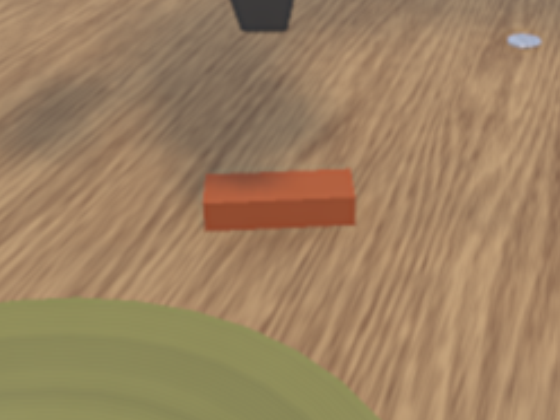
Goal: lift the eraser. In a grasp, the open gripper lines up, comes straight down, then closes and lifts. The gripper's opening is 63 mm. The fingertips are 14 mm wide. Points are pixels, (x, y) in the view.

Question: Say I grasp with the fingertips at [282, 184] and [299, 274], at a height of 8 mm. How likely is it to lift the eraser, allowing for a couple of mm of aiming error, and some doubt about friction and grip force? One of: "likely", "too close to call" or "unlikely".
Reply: unlikely
